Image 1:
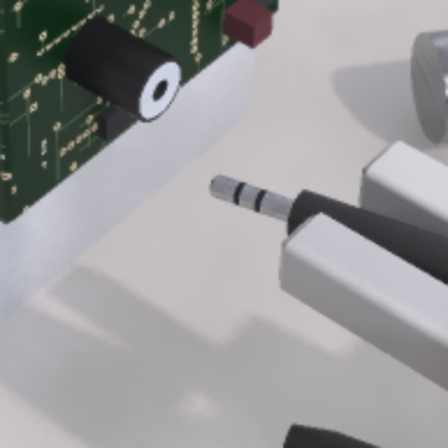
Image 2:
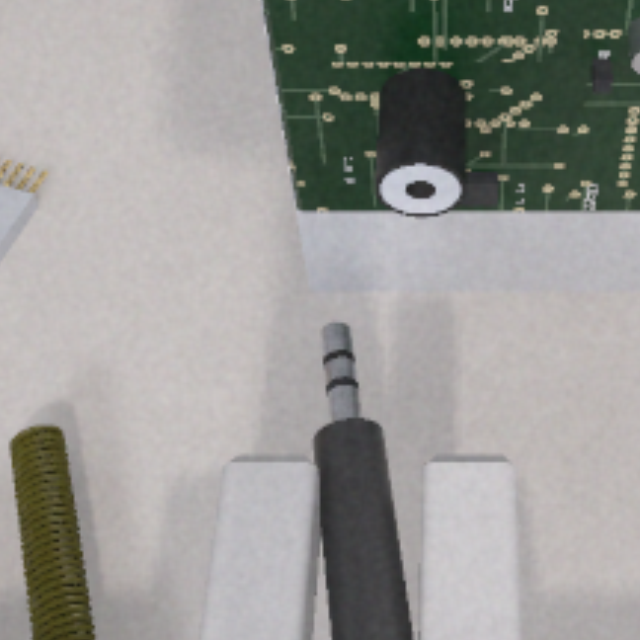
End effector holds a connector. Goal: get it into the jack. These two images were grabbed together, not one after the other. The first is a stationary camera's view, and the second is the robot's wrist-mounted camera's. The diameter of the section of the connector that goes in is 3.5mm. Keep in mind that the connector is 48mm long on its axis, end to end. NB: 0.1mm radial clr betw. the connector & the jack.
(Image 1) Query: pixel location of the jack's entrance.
(160, 90)

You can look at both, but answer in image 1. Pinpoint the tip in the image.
(213, 184)

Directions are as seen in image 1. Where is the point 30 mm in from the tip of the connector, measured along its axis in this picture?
(399, 248)

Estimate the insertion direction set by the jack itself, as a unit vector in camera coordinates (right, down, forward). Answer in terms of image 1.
[-0.77, -0.42, 0.48]

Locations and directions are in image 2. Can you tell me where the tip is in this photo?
(335, 328)

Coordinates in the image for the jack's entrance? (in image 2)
(420, 189)

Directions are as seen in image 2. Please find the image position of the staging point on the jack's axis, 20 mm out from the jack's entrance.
(416, 334)

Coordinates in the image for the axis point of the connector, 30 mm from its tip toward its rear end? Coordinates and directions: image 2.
(366, 587)

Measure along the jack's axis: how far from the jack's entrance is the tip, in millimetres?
18.1 mm

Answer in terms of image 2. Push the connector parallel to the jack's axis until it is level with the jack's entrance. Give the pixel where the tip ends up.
(345, 199)

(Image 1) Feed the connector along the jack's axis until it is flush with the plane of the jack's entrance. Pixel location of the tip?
(120, 130)

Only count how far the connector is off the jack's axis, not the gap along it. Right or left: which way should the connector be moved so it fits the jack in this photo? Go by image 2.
right

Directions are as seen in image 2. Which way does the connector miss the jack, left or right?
left

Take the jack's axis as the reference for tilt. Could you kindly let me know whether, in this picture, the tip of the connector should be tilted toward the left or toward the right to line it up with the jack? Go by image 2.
The tip should be tilted toward the right.

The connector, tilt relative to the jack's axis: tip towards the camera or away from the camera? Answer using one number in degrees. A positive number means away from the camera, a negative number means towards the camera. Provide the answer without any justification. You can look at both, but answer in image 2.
6

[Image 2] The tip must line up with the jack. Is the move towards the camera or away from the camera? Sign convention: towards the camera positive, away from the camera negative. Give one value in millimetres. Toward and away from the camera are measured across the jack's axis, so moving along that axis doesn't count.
2.6

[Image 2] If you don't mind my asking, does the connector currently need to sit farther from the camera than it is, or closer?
closer

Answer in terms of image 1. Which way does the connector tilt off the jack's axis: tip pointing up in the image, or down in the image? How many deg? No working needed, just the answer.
down, 11 degrees
